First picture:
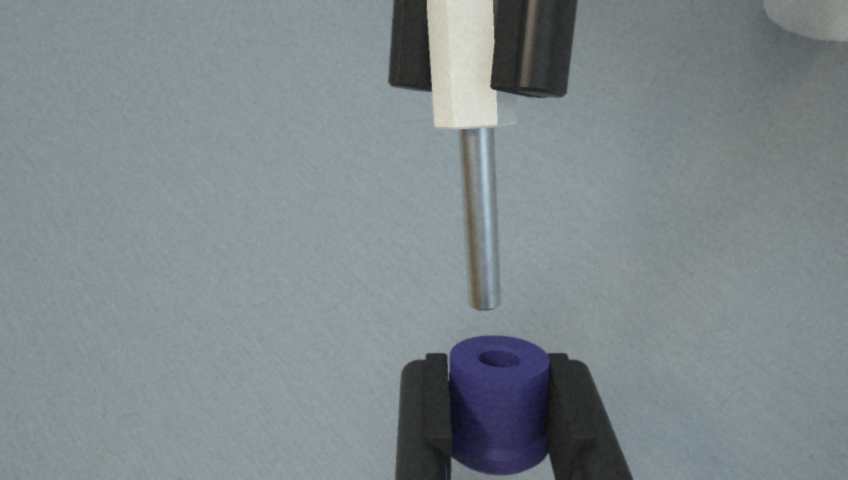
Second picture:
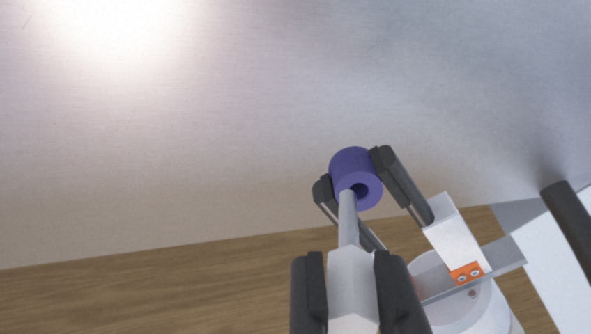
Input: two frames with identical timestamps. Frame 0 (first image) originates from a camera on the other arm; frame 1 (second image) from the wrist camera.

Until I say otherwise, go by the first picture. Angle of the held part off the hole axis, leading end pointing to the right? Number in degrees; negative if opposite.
5

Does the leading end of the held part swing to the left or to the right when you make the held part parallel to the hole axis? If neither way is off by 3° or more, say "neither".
Left
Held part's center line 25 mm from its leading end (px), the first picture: [479, 202]
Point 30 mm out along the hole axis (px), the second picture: [368, 232]

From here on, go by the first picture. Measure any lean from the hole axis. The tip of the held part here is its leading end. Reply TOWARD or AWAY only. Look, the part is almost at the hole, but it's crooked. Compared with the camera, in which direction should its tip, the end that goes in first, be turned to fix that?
AWAY

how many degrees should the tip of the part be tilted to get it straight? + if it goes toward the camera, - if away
-2°

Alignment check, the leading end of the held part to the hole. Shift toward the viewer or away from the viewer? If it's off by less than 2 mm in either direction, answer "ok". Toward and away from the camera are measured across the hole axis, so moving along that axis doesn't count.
Toward

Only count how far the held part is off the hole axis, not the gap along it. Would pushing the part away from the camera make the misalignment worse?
Yes
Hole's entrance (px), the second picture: [358, 192]
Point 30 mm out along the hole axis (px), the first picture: [505, 231]
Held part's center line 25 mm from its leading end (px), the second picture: [348, 231]
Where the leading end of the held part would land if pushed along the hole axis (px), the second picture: [345, 184]
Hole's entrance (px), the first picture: [499, 356]
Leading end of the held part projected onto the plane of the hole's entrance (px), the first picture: [482, 342]
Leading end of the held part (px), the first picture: [484, 305]
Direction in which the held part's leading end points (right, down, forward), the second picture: [0.09, -0.52, 0.85]
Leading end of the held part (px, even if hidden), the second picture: [347, 196]

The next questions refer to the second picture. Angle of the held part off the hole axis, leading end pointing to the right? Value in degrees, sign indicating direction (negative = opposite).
5

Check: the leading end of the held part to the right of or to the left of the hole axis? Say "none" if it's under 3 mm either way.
Left
